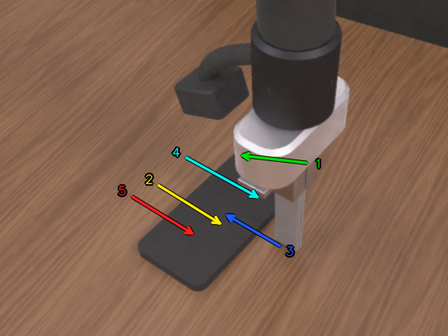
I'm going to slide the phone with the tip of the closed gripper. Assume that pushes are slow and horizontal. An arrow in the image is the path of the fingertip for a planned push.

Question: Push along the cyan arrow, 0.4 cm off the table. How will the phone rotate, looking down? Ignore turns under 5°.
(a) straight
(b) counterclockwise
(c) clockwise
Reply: c
